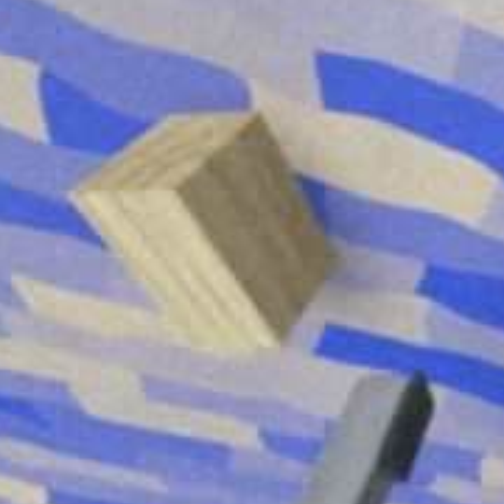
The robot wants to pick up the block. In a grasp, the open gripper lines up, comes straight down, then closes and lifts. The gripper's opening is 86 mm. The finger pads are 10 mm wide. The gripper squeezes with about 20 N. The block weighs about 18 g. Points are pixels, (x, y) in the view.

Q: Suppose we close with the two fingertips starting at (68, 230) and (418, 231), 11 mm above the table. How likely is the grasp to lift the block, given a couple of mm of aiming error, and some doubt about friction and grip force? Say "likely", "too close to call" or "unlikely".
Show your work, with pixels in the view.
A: Way in: clear.
The fingers overlap it by 19 mm from their tips.
Width at the pads: 21 mm
Once gripped, the pads press on it head-on.
Weight: about 18 g
Center of mass: (225, 232), 3 mm horizontally from the middle of where it's gripped
The pads can hold that.
Answer: likely
